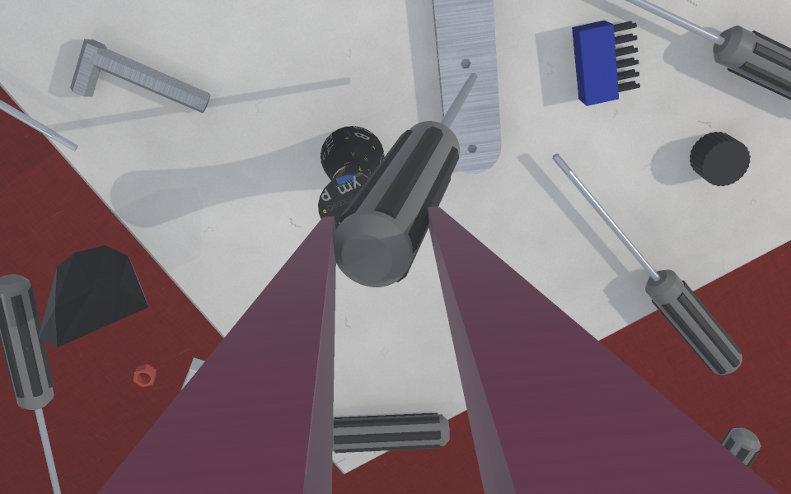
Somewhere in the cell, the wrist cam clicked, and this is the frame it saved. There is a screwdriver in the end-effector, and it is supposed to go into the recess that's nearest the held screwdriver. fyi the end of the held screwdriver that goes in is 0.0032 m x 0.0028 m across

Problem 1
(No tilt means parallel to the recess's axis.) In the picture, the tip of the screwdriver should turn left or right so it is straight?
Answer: left

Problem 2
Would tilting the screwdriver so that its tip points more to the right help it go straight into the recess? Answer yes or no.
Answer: no

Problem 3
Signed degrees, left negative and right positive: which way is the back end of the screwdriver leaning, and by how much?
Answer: -17°
